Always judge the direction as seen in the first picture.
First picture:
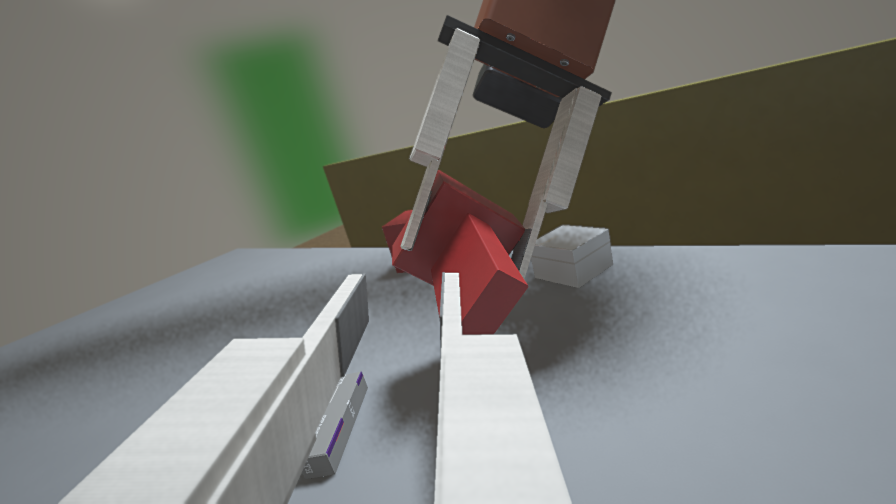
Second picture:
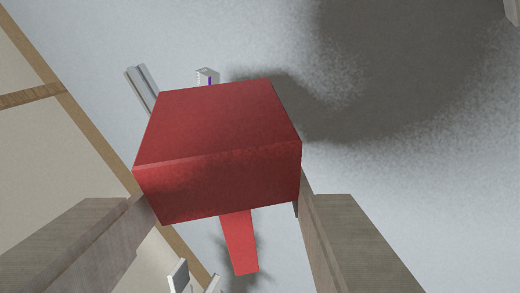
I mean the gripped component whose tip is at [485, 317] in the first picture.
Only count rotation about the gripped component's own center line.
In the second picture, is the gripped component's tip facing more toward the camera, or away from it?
Away

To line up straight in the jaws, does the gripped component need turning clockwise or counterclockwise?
Counterclockwise

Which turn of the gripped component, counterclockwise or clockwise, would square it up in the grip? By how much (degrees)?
Counterclockwise, 10°
